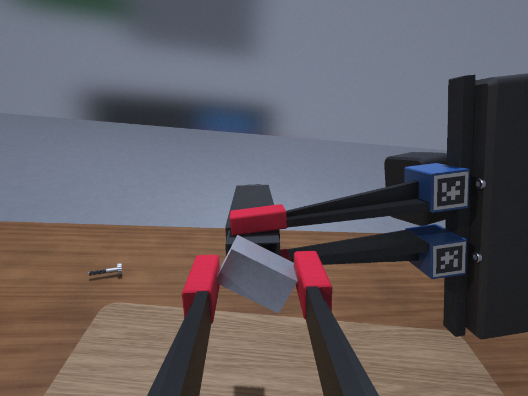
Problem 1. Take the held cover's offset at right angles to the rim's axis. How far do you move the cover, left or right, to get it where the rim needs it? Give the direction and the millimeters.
2.1 mm left
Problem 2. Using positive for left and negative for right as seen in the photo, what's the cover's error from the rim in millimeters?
-2.1 mm
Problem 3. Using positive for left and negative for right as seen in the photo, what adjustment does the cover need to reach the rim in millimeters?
+2.1 mm
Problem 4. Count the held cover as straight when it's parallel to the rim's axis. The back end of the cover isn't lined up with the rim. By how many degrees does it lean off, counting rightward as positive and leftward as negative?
-5°
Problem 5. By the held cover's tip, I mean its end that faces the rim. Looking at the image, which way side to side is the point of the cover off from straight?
Right
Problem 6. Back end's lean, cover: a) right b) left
b
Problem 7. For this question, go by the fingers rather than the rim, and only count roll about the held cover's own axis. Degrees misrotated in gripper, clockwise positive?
+28°
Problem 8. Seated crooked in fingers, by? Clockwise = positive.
+28°
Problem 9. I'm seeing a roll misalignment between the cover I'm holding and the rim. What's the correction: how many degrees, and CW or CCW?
28° CCW
